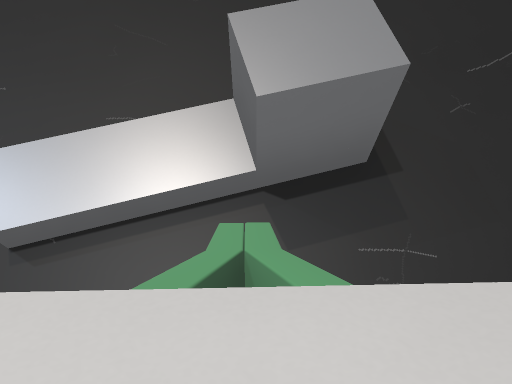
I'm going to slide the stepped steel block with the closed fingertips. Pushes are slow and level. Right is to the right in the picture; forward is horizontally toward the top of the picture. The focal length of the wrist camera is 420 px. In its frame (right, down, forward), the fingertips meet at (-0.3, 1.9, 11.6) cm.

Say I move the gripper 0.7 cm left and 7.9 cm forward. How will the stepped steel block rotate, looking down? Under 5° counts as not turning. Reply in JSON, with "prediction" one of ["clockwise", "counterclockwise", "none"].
{"prediction": "none"}

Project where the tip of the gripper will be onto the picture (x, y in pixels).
(228, 50)

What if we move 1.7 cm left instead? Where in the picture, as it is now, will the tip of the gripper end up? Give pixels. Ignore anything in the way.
(182, 259)

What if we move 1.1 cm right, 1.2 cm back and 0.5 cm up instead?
(289, 297)
